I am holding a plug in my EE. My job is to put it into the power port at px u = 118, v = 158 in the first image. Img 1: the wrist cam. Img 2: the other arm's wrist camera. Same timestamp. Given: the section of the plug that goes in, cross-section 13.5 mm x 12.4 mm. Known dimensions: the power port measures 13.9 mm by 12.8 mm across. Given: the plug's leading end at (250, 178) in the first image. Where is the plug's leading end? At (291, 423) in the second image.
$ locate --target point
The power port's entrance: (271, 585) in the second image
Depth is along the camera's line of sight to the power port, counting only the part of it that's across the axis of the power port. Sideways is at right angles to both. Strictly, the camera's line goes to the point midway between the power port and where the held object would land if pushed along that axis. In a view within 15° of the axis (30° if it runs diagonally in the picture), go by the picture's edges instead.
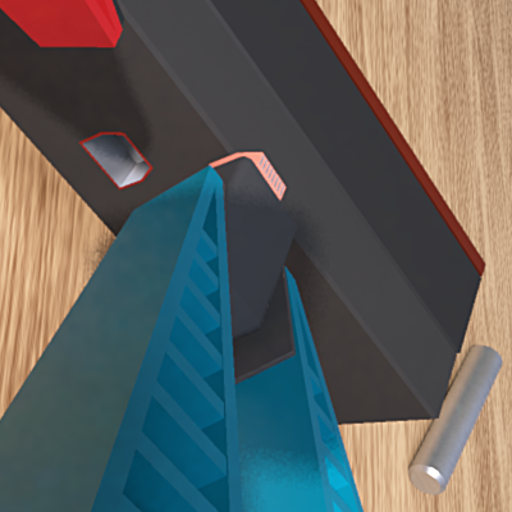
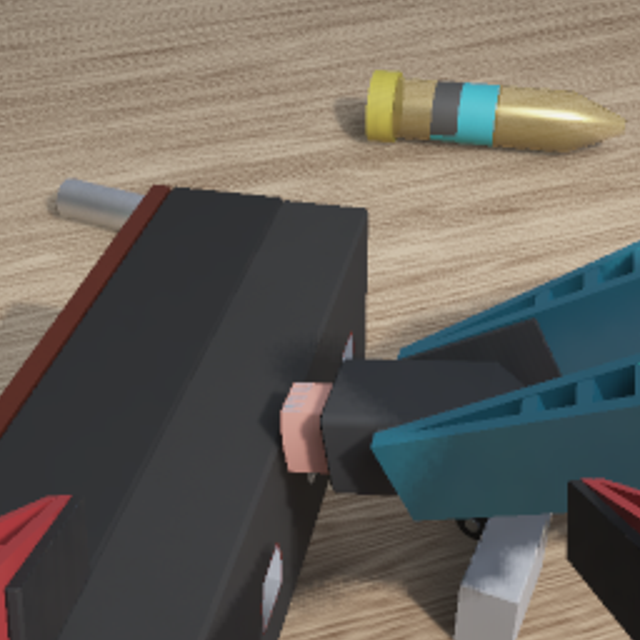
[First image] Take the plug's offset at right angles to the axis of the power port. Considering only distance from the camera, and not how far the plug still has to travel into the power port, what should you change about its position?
Move it farther from the camera
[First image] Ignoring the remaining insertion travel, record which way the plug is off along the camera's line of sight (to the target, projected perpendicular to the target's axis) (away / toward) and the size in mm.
Toward, 20 mm
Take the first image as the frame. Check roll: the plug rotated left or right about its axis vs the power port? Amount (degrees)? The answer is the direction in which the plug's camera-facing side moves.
right, 2 degrees
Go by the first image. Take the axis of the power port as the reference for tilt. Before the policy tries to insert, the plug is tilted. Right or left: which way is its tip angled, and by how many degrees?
Left, 3 degrees
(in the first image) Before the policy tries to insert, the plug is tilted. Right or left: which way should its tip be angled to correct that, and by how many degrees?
Right, 3 degrees
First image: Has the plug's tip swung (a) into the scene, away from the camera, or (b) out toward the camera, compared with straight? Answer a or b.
a
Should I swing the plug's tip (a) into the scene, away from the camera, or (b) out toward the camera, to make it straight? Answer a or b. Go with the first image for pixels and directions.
b
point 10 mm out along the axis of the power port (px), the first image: (97, 186)
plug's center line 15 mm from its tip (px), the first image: (230, 222)
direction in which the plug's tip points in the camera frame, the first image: [0.29, -0.64, 0.71]
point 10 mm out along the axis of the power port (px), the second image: (321, 593)
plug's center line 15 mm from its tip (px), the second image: (368, 426)
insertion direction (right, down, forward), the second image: [-0.97, -0.14, 0.20]
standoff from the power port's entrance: 1 mm
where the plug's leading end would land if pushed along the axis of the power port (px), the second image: (285, 422)
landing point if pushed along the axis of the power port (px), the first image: (252, 175)
